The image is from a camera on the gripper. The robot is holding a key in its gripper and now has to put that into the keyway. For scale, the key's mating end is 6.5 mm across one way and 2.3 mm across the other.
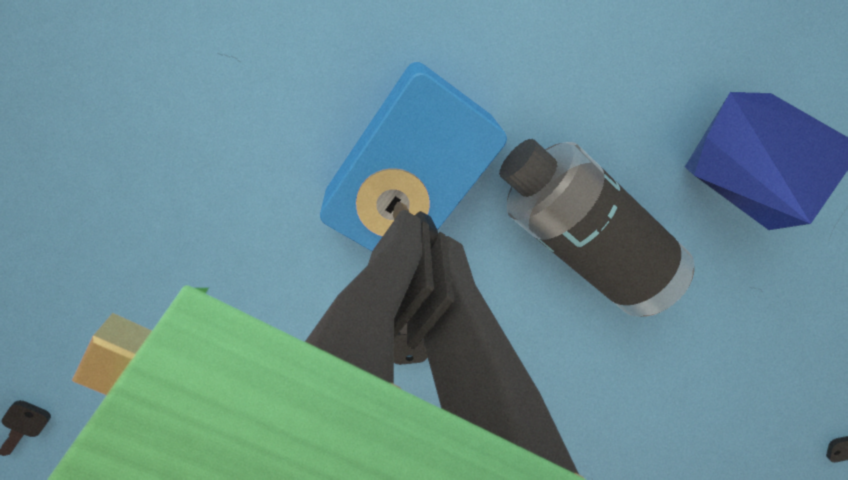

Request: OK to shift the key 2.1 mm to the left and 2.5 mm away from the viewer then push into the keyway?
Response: Not yet. Swing the key's back end 7° to the left, pivoting on its tip. Then make that move, and slide it straight in.
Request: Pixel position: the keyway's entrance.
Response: (393, 204)
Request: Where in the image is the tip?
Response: (398, 205)
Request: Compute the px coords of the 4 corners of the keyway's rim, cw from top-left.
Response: (395, 195), (401, 199), (390, 213), (384, 210)
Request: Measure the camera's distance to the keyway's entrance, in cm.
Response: 19.6 cm
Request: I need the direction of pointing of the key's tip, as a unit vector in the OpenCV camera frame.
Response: [-0.18, -0.46, 0.87]
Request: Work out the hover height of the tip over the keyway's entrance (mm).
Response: 6.8
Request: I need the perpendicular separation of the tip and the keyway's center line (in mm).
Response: 3.3
